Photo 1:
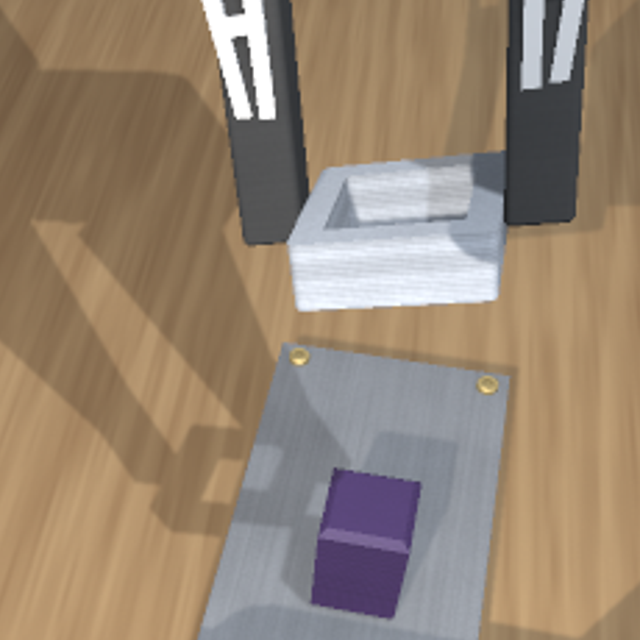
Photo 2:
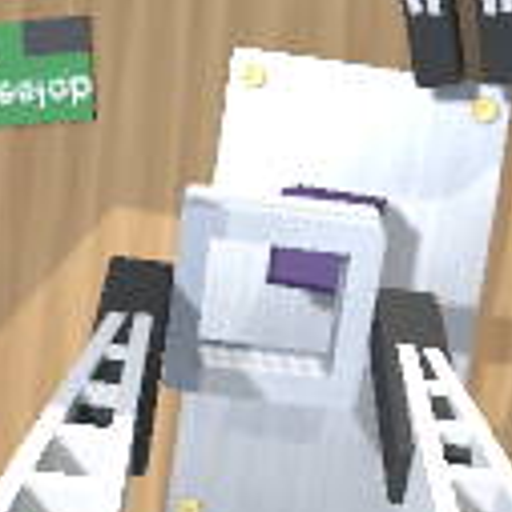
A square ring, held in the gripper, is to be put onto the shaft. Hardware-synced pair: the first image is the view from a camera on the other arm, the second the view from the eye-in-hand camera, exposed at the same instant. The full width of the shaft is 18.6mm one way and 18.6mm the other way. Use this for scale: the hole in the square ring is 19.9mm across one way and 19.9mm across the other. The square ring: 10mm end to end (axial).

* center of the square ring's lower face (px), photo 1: (405, 262)
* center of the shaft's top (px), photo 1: (371, 504)
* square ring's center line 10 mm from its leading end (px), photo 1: (402, 196)
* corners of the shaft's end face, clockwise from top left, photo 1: (340, 469), (414, 482), (403, 541), (327, 527)
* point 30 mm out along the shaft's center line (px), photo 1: (389, 399)
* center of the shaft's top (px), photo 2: (318, 245)
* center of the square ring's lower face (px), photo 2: (271, 285)
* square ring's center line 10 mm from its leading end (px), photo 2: (271, 310)
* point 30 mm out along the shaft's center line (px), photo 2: (293, 259)
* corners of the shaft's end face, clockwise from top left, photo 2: (285, 199), (363, 212), (351, 290), (273, 277)
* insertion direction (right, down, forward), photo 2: [0.17, -0.06, 0.98]
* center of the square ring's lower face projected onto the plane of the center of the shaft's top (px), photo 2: (323, 252)
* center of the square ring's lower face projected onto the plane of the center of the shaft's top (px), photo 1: (366, 499)

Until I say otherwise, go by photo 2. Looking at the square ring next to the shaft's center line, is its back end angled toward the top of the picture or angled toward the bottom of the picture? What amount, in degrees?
15° down

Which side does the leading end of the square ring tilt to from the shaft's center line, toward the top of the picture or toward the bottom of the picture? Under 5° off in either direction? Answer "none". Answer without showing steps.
up

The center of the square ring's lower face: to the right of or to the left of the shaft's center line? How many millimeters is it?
1.1 mm right

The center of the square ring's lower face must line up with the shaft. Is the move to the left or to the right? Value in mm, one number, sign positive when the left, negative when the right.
1.1

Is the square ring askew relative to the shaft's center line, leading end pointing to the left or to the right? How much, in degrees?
10° left

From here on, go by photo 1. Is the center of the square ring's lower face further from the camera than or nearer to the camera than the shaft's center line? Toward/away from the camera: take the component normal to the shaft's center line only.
further

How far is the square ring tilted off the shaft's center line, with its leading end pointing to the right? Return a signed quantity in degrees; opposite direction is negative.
12

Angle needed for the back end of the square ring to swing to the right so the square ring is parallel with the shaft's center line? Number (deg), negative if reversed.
12
